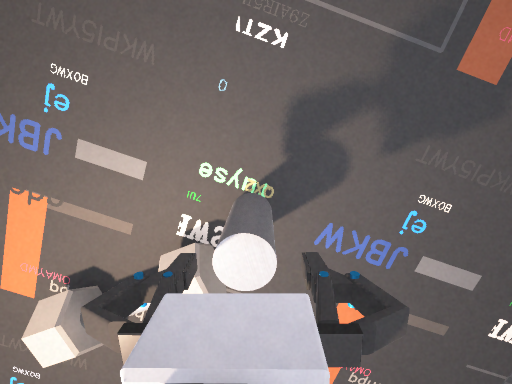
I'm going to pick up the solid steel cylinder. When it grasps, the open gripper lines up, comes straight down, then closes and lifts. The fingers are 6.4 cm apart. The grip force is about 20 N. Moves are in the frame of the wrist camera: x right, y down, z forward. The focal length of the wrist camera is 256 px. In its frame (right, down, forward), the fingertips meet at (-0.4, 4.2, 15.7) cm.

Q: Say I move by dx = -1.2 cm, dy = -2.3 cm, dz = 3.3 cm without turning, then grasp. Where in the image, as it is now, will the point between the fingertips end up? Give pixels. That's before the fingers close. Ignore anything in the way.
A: (233, 218)

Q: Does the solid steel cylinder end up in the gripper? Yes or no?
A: No

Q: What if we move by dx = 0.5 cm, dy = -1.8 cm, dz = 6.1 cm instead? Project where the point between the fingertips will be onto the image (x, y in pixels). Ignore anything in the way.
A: (256, 220)

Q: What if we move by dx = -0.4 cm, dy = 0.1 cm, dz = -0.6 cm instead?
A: (241, 265)

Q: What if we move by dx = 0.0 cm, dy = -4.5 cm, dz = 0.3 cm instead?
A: (248, 186)

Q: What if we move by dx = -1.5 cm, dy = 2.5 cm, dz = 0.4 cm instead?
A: (225, 298)

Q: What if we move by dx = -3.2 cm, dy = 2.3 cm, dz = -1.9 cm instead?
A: (189, 312)

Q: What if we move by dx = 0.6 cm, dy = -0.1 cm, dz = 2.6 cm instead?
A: (258, 249)

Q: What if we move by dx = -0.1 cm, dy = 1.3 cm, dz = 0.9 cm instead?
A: (247, 277)

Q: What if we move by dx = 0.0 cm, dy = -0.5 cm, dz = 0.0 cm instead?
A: (248, 251)
